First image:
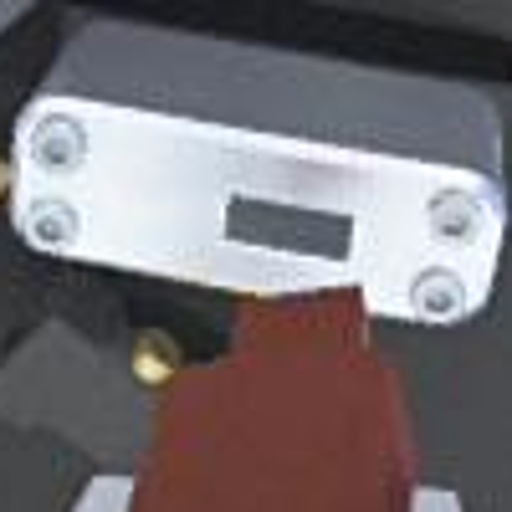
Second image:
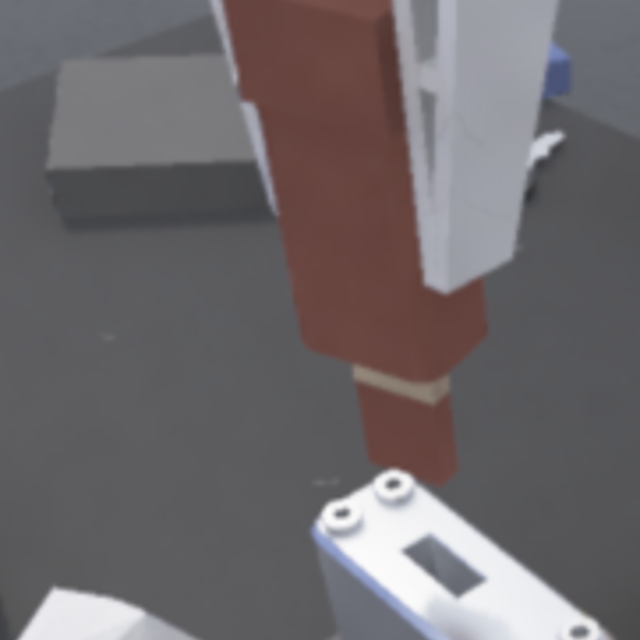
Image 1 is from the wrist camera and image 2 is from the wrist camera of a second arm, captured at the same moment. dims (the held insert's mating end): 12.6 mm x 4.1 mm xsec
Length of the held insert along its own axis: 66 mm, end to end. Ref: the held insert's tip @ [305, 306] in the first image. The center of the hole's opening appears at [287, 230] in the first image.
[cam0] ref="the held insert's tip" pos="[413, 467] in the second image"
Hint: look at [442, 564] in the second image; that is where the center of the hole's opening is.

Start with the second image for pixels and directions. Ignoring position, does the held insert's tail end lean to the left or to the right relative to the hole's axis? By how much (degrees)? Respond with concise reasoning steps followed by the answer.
Tip at [413, 467]
50 mm back along its center line: [365, 120]
If it were straight, that would be at [353, 129]
The difference has a component of 13.4 px to the right
At about 8.64 px/mm, that's 13.4 / 8.64 = 1.6 mm
Its tail end leans asin(1.6 / 50) = 2° that way, so its tip points to the left
=> right, 2°

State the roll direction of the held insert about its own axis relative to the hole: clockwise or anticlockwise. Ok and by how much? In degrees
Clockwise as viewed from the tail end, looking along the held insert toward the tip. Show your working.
Across its tip, its midline runs from [378, 455] to [449, 480]
Matched to the hole, that would run from [388, 448] to [439, 487]
So it's rolled about 20° anticlockwise
=> anticlockwise, 20°

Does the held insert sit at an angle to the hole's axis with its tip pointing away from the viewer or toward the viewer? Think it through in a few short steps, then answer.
Tip at [413, 467]
50 mm back along its center line: [365, 120]
If it were straight, that would be at [353, 129]
The difference has a component of 8.4 px away from the viewer
At about 4.4 px/mm, that's 8.4 / 4.4 = 1.9 mm
Its tail end leans asin(1.9 / 50) = 2° that way, so its tip points toward the viewer
=> toward

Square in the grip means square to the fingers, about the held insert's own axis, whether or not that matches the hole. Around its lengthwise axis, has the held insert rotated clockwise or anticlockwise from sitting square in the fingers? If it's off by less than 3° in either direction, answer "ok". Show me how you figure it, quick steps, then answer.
Across its tip, its midline runs from [378, 455] to [449, 480]
Square in the fingers, that would run from [383, 451] to [444, 484]
So it's rolled about 11° anticlockwise
=> anticlockwise

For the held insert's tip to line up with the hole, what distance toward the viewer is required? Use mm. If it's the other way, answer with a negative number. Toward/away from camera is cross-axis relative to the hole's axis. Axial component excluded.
2.9
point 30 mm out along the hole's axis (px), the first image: [257, 368]
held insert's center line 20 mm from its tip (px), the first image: [289, 420]
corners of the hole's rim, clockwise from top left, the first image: [227, 194], [356, 218], [347, 264], [220, 241]
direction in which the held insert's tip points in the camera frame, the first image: [-0.01, -0.41, 0.91]
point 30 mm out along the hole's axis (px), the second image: [415, 400]
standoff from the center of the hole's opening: 16.5 mm
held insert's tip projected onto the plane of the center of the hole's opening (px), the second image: [428, 553]
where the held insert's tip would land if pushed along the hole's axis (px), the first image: [318, 234]

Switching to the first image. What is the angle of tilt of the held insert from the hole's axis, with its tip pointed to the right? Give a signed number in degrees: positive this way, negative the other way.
-1
